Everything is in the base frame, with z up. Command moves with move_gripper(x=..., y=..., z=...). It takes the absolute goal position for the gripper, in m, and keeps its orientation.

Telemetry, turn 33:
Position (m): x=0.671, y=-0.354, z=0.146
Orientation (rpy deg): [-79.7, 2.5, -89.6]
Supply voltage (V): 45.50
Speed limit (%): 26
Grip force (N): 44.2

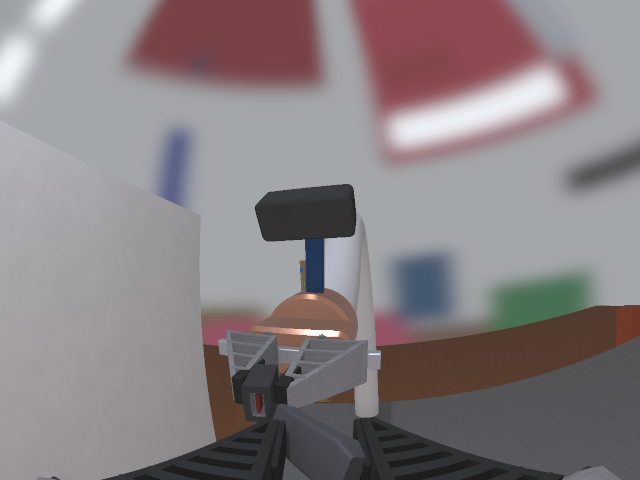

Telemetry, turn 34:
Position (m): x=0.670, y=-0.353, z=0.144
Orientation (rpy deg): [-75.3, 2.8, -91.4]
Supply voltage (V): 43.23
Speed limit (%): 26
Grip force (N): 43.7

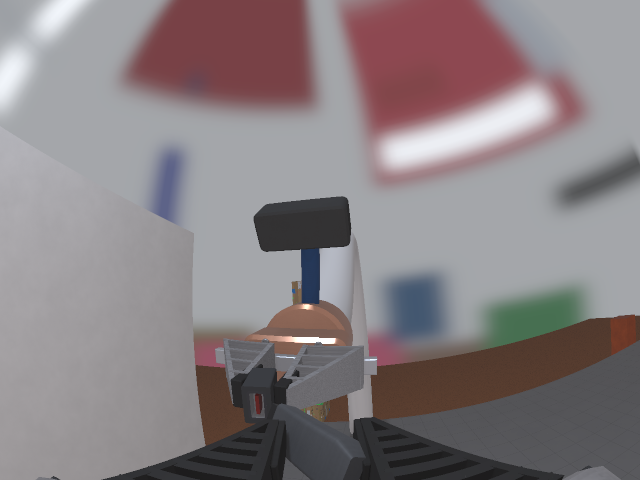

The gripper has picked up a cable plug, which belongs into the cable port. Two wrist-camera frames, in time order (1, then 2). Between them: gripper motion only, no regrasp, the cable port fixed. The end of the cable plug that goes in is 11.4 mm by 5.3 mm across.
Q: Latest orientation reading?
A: [-75.3, 2.8, -91.4]
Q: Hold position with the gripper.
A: move_gripper(x=0.670, y=-0.353, z=0.144)
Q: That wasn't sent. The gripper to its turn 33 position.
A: move_gripper(x=0.671, y=-0.354, z=0.146)
